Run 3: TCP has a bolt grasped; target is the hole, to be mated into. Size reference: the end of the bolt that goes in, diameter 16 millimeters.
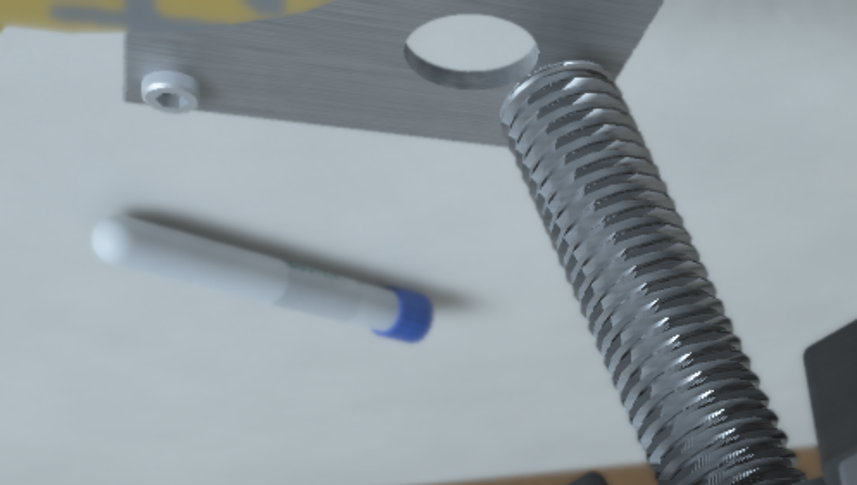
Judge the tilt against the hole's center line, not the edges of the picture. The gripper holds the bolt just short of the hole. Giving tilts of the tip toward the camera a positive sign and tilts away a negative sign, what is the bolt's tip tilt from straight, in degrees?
-8°
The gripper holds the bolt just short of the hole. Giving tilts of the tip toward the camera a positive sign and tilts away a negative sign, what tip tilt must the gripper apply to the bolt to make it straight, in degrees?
+8°
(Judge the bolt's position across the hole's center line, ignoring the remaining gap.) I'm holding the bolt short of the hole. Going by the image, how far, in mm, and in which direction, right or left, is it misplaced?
10.1 mm, right
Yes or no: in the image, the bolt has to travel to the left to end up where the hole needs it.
Yes
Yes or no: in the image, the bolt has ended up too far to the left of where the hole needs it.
No
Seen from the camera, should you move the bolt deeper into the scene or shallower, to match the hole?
Shallower
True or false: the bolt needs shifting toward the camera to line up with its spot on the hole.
True
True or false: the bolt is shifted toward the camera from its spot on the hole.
False
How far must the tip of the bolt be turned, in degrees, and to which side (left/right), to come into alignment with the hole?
17 degrees, right
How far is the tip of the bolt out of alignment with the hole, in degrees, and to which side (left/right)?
17 degrees, left
